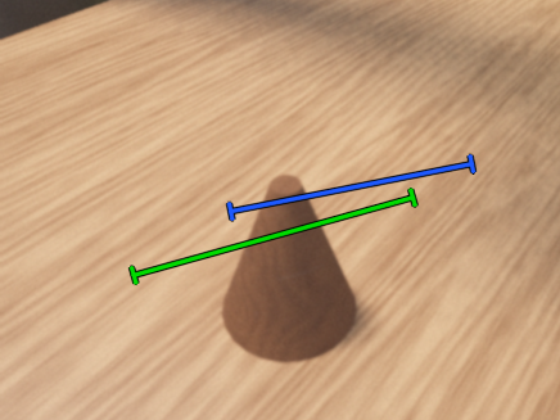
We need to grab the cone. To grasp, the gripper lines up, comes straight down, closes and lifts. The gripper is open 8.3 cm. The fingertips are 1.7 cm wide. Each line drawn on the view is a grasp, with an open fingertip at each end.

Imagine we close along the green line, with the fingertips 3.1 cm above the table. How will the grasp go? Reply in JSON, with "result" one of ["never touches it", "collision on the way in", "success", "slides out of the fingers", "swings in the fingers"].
{"result": "success"}
